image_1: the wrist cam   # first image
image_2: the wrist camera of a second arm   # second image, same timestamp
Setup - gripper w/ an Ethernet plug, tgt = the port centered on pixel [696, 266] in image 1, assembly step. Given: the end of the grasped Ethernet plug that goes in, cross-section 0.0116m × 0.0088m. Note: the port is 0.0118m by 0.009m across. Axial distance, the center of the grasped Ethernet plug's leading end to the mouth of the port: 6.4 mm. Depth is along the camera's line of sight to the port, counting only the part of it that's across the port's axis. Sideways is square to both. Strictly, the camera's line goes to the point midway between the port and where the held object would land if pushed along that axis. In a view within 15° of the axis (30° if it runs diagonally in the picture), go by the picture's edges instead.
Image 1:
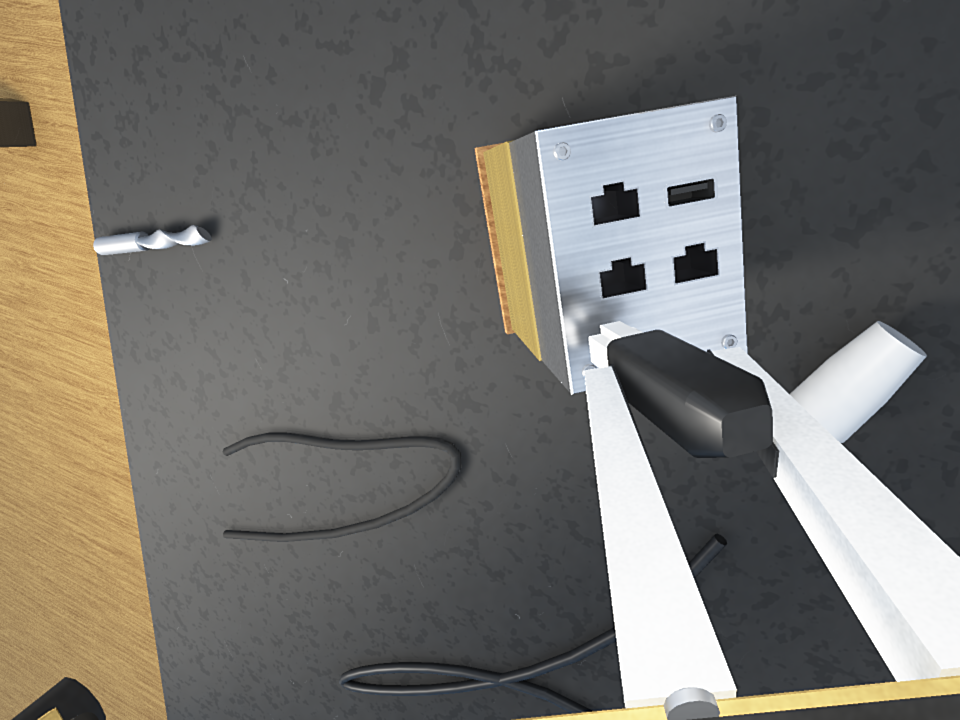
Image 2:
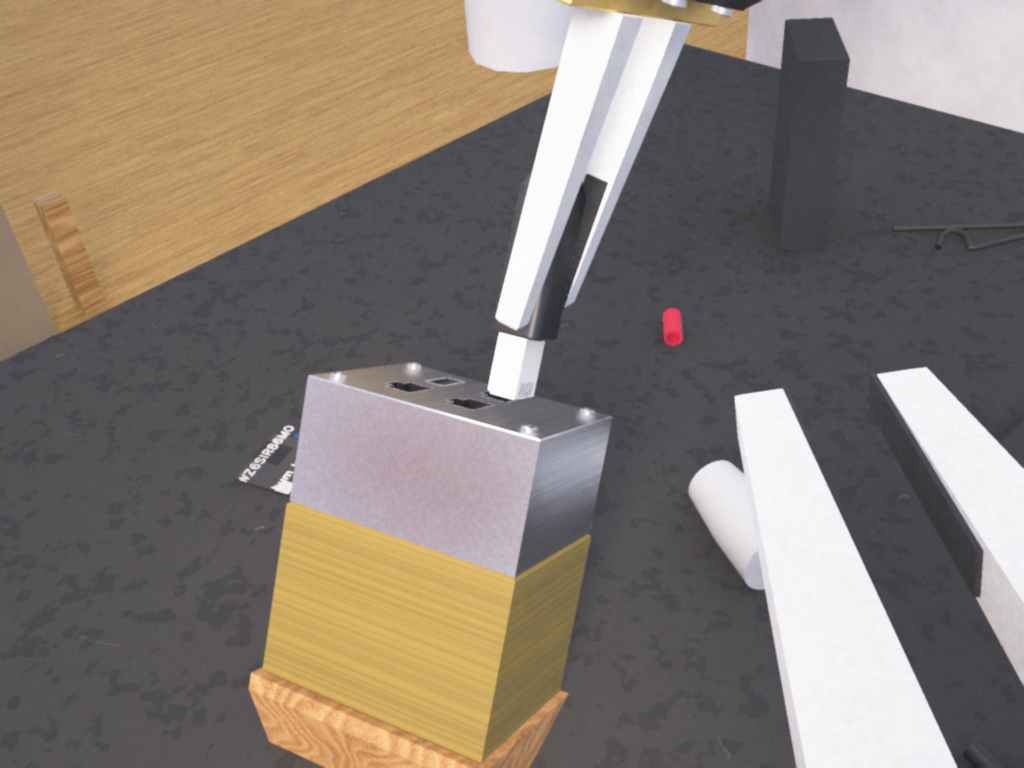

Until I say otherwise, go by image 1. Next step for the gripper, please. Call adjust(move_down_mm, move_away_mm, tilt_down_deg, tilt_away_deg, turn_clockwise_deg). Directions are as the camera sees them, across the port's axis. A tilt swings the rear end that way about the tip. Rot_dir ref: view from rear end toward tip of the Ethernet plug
adjust(-25.9, 14.6, 1, -2, 0)
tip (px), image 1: (611, 343)
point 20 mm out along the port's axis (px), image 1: (739, 276)
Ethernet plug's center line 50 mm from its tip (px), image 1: (725, 416)
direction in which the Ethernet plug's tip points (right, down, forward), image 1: [-0.17, -0.27, 0.95]
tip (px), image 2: (511, 395)
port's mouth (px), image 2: (503, 397)
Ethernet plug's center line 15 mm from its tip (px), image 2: (524, 335)
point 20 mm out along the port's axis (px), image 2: (516, 325)
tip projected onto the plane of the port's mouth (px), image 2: (507, 420)
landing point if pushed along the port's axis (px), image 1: (603, 338)

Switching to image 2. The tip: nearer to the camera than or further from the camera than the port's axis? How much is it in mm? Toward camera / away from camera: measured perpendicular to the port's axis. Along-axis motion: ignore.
nearer, 29.7 mm
